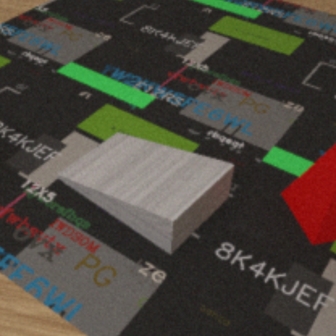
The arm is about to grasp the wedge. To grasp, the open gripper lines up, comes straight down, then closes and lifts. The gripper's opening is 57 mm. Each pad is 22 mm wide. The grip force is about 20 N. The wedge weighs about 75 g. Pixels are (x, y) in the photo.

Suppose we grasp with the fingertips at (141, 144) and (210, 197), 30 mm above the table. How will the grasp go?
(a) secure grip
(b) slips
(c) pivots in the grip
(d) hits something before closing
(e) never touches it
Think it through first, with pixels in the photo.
Way in: clear.
Between the pads: nothing. They close 3 mm short of it.
Answer: e
